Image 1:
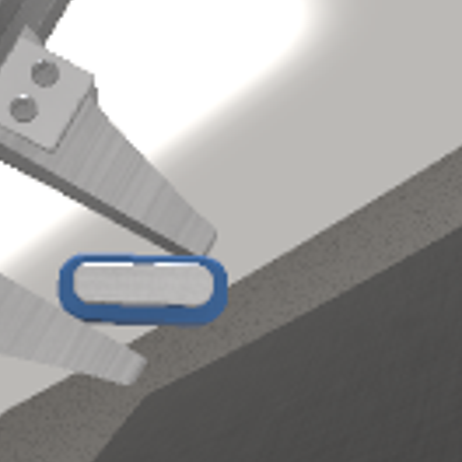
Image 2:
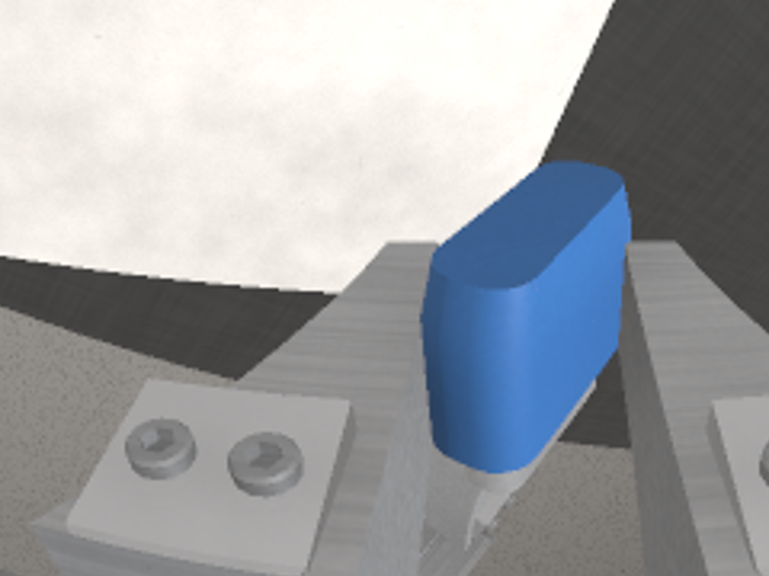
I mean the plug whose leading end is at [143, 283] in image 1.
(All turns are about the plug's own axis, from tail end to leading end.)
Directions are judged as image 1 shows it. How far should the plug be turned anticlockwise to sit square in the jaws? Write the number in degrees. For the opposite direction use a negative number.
-28

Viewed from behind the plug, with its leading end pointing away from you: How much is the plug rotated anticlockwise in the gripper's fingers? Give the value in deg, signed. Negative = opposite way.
-28

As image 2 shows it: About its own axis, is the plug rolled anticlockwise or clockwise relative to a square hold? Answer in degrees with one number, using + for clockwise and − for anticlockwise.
28

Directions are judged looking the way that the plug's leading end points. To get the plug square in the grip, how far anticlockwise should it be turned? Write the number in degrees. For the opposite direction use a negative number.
28
